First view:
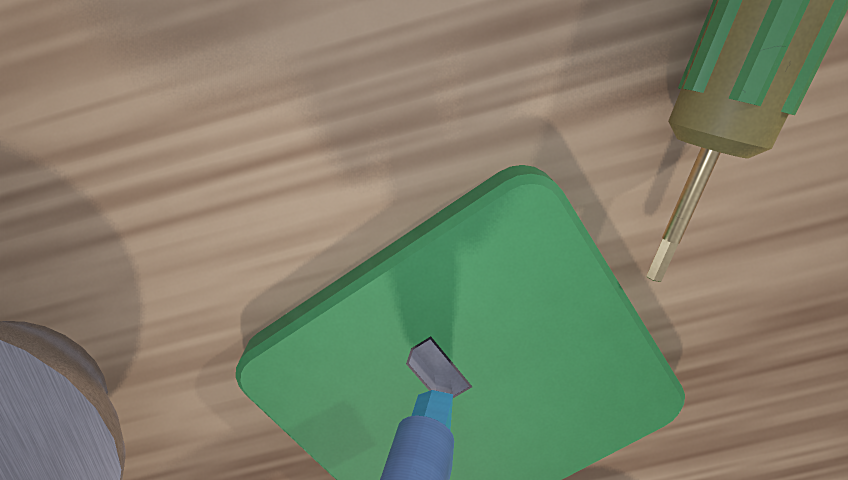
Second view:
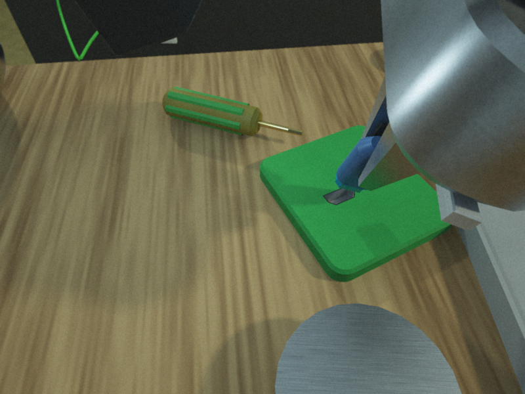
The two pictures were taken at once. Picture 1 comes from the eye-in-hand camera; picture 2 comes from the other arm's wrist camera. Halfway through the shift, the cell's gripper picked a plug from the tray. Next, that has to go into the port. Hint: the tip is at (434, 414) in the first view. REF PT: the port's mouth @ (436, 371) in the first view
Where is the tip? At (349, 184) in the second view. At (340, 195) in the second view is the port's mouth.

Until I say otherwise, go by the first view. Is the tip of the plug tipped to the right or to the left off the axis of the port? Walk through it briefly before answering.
Tip at (434, 414)
10 mm back along its center line: (424, 452)
If it were straight, that would be at (437, 447)
The difference has a component of 13.6 px to the left
At about 4.6 px/mm, that's 13.6 / 4.6 = 3.0 mm
Its rear end leans asin(3.0 / 10) = 17° that way, so its tip points to the right
Answer: Right
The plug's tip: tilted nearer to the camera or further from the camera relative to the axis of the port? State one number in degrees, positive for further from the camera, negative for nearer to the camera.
-10
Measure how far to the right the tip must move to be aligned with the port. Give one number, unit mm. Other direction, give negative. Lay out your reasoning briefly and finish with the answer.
Tip at (434, 414), port at (436, 371)
Gap along the axis ≈ 11.9 mm
Pushed straight in, it lands at (431, 381)
Its miss has a component of 5.5 px to the left
Scale that way ≈ 3.91 px/mm
Offset = 5.5 / 3.91 = 1.4 mm
Answer: 1.4
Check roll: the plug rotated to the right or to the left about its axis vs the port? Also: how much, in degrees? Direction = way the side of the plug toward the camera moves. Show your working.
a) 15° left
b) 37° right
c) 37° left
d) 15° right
Across its tip, its midline runs from (418, 410) to (451, 418)
Matched to the port, that would run from (421, 418) to (448, 410)
So it's rolled about 37° to the right
Answer: b
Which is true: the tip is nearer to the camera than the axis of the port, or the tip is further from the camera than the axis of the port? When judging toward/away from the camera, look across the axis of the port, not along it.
Further
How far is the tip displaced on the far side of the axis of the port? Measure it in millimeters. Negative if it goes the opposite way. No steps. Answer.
3.1
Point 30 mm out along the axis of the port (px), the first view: (446, 465)
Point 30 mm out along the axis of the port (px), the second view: (349, 159)
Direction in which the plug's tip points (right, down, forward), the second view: [-0.15, 0.37, 0.92]
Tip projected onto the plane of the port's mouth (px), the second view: (346, 197)
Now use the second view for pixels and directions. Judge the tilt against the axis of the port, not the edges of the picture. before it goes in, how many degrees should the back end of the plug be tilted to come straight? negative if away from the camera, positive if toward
-14°
